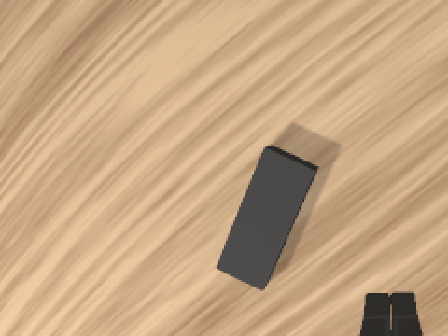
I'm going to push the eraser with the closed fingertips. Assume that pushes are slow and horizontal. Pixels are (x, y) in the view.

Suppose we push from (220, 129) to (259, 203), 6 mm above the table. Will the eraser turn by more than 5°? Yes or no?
Yes
